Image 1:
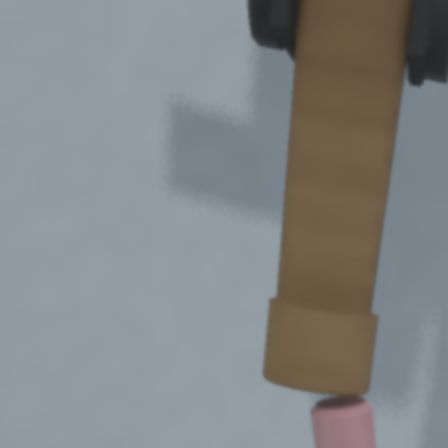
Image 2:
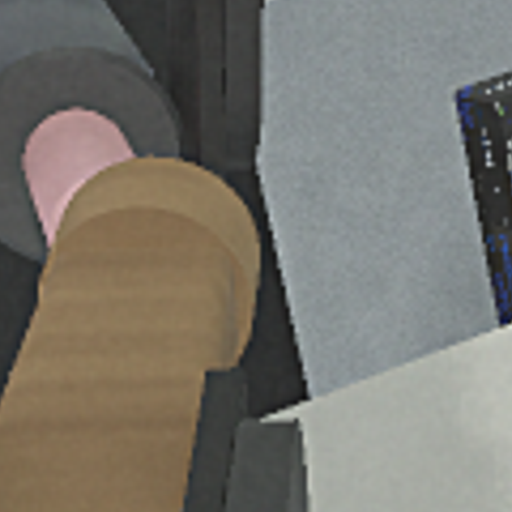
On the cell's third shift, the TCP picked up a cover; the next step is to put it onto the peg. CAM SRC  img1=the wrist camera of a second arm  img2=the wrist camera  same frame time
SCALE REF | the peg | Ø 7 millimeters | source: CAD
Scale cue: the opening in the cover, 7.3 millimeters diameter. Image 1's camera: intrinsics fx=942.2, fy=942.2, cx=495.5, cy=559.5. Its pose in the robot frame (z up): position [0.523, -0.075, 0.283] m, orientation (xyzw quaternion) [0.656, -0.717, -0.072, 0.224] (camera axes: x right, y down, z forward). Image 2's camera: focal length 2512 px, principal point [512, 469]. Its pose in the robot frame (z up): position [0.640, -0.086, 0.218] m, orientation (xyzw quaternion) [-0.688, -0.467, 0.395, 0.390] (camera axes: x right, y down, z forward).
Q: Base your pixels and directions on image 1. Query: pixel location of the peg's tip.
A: [340, 402]

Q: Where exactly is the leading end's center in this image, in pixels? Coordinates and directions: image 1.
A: [316, 384]

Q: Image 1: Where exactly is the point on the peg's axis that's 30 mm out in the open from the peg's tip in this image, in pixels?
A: [308, 104]

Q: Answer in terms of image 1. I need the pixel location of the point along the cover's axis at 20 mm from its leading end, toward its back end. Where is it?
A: [337, 195]

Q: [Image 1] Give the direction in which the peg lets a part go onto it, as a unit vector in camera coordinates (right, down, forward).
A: [0.03, 0.90, 0.44]

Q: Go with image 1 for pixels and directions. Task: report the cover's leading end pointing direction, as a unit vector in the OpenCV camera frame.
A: [-0.17, 0.94, 0.30]

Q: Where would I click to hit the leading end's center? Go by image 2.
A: [158, 251]

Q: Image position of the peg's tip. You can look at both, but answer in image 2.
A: [110, 236]

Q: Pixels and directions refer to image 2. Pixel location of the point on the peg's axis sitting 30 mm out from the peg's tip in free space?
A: [173, 380]

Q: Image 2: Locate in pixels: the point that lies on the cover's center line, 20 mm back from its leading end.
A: [125, 394]

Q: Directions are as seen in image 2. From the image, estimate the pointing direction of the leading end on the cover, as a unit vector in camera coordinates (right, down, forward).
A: [-0.04, -0.44, 0.90]

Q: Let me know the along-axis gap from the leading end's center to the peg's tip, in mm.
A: 2.0

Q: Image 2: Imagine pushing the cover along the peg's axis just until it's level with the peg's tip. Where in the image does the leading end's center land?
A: [154, 243]

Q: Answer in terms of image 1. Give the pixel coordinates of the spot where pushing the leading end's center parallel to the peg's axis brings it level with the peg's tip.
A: [318, 401]

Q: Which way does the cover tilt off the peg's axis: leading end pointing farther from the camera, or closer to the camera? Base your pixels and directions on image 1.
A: closer

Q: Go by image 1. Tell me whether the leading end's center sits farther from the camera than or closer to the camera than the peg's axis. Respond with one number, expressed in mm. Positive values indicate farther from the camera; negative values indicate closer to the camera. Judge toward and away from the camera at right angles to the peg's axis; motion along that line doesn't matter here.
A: 1.0

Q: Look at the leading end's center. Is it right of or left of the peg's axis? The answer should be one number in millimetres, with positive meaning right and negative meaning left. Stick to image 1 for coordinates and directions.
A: -2.5

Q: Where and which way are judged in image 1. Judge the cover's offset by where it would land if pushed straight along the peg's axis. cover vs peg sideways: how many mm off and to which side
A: 2.5 mm, left

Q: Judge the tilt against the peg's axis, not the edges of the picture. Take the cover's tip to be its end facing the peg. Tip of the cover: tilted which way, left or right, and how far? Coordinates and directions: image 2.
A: 12° to the right

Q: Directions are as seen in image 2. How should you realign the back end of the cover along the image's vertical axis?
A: Tilt it up

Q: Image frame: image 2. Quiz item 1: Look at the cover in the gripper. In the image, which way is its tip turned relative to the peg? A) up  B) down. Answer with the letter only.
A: A
